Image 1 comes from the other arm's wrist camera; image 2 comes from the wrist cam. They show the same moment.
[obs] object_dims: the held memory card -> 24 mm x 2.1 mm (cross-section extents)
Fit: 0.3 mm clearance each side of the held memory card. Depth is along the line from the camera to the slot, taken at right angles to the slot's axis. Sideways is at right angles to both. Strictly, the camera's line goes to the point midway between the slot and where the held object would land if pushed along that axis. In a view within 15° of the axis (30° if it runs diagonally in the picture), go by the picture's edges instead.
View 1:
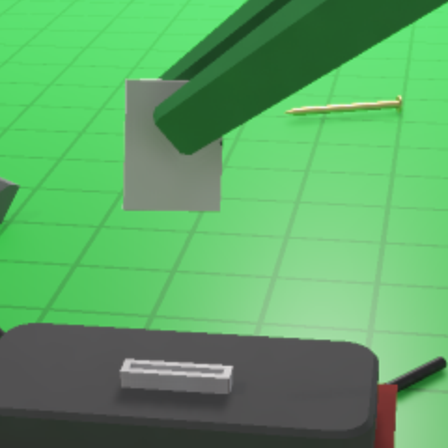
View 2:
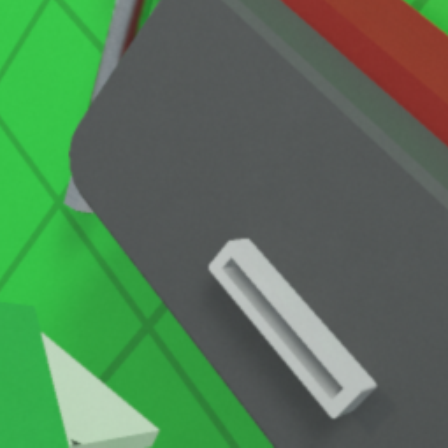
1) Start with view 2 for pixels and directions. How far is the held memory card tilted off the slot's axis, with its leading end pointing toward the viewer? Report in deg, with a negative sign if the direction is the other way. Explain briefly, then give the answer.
Leading end at [80, 374]
10 mm back along its center line: [32, 378]
If it were straight, that would be at [21, 389]
The difference has a component of 11.6 px toward the viewer
At about 5.8 px/mm, that's 11.6 / 5.8 = 2.0 mm
Its tail end leans asin(2.0 / 10) = 12° that way, so its leading end points away from the viewer
Final answer: -12
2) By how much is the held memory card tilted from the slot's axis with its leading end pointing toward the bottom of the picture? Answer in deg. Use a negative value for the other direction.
5
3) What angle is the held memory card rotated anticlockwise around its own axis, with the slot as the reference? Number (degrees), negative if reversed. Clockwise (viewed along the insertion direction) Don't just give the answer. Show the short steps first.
Across its leading end, its midline runs from [76, 381] to [83, 366]
Matched to the slot, that would run from [74, 379] to [85, 368]
So it's rolled about 17° anticlockwise
Final answer: 17
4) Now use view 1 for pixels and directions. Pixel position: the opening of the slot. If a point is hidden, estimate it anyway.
[176, 368]
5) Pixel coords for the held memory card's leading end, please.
[171, 210]
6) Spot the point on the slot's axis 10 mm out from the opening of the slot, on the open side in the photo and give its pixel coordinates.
[175, 334]
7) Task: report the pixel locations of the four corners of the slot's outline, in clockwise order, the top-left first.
[131, 363], [224, 369], [222, 374], [128, 368]
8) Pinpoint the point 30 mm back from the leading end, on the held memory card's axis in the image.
[175, 88]
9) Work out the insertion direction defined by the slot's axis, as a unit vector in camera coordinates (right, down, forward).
[0.01, 0.92, 0.39]
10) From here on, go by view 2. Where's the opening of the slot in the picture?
[279, 325]
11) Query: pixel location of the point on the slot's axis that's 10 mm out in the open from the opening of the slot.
[241, 335]
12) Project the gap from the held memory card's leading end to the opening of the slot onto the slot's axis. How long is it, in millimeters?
44.2 mm
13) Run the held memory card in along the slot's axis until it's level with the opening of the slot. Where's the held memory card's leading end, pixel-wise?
[278, 323]
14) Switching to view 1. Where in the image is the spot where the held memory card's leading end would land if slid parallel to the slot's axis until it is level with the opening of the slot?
[175, 368]
